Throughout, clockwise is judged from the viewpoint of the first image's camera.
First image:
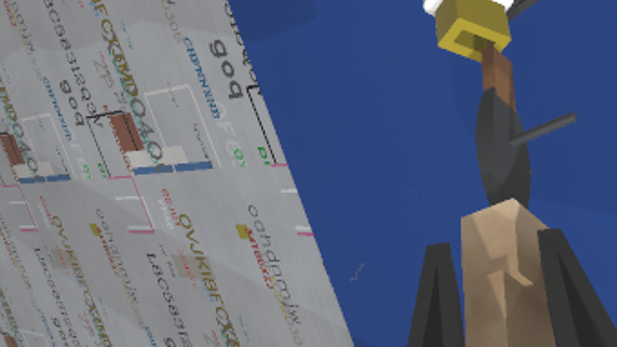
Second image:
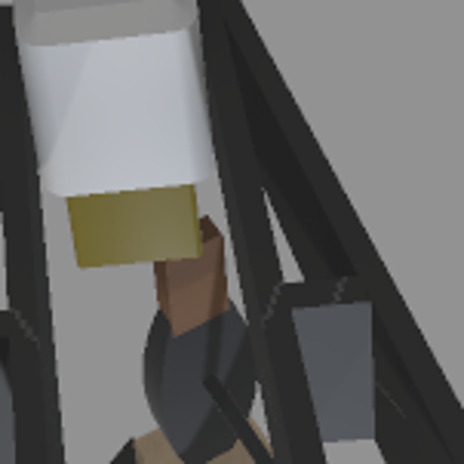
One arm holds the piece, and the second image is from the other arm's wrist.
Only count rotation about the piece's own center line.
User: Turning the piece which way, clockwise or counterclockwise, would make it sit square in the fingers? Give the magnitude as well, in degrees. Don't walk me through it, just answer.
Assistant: Clockwise, 29°
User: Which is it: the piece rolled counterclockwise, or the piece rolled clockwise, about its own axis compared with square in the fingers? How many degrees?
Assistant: Counterclockwise, 29°
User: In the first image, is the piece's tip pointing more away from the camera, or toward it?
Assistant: Away
